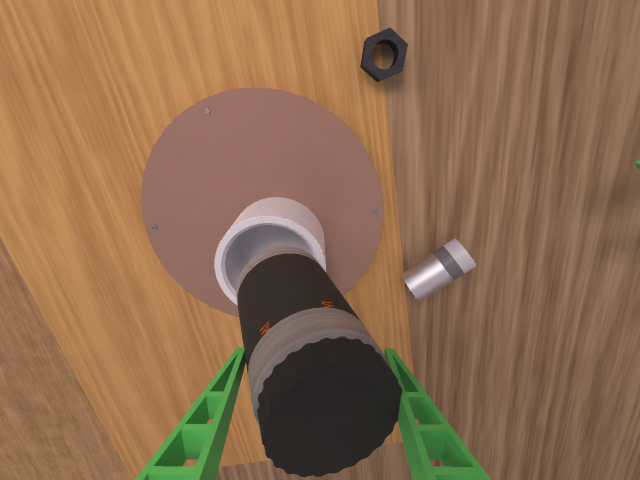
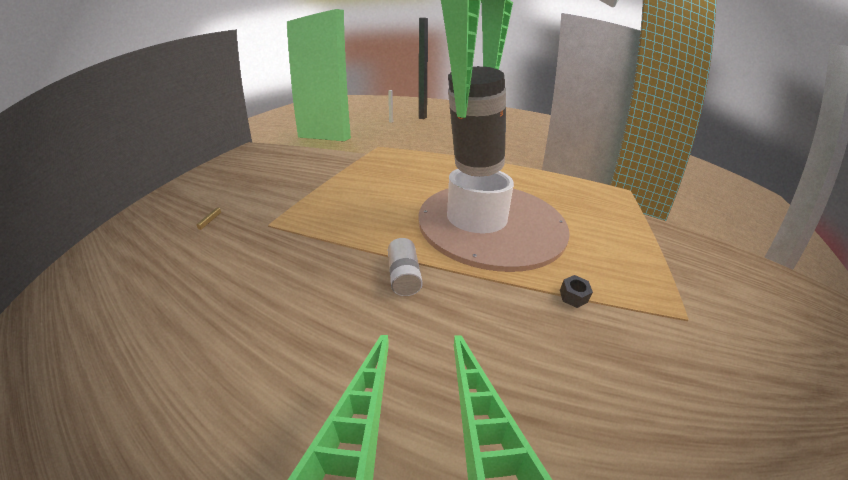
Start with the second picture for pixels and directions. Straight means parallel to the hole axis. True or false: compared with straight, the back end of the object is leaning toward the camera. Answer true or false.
true
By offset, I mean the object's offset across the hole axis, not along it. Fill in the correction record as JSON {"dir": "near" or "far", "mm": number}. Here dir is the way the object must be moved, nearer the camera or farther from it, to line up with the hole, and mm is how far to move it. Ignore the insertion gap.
{"dir": "far", "mm": 8.3}
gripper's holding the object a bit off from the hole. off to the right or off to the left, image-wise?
to the left
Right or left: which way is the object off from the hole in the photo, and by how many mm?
Left, 3.4 mm
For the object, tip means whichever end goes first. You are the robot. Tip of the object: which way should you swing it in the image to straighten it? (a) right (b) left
b
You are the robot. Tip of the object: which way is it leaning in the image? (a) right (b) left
a
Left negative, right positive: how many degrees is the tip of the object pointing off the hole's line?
5°
